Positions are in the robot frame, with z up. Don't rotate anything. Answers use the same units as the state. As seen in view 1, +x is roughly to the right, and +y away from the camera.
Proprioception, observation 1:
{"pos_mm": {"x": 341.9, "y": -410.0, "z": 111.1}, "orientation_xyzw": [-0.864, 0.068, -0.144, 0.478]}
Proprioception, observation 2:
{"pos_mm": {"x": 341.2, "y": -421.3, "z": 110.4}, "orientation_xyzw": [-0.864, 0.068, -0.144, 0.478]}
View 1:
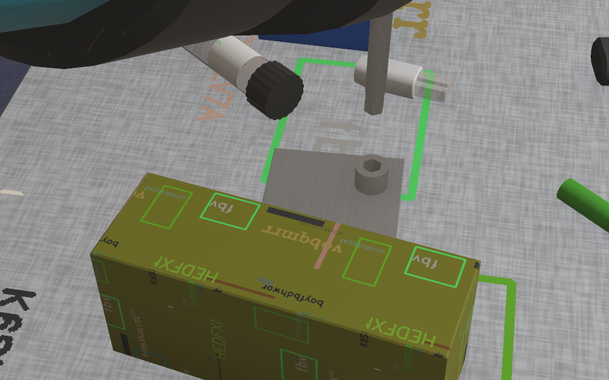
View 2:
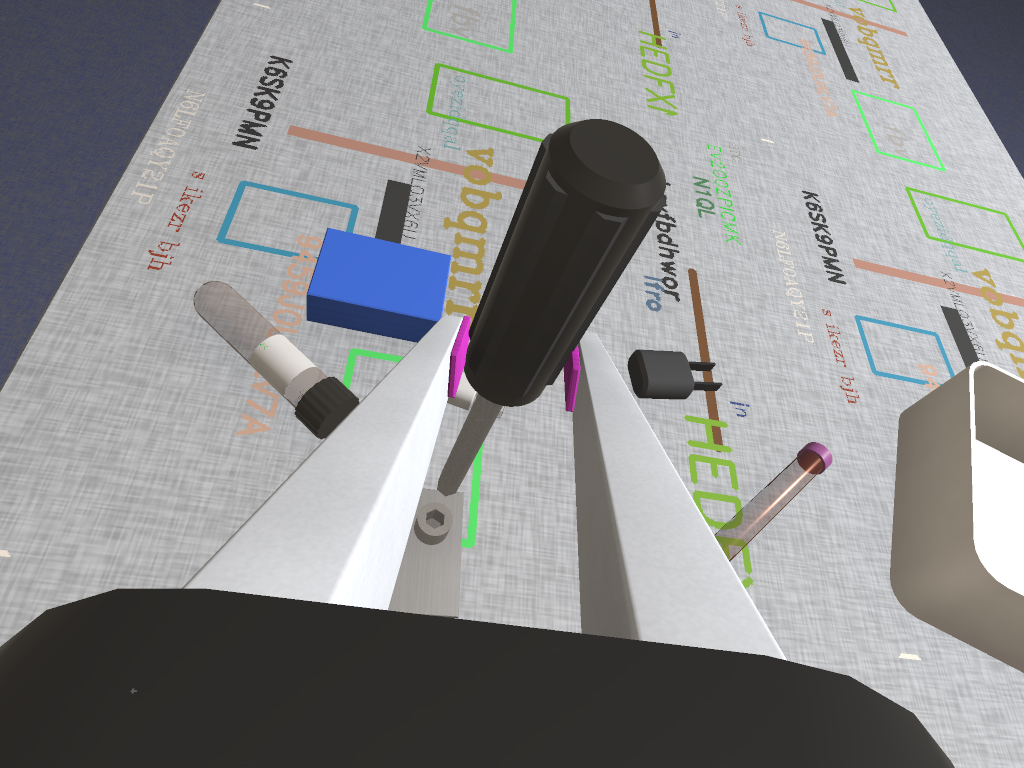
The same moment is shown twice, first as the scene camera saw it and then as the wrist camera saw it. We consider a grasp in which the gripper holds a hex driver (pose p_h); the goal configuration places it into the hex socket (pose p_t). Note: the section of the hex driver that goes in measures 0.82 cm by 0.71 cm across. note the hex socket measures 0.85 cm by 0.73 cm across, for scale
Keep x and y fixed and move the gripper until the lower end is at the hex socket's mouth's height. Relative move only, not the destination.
{"x": 0.0, "y": 0.0, "z": -30.3}

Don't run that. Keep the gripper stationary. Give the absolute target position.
{"x": 341.2, "y": -421.3, "z": 110.4}
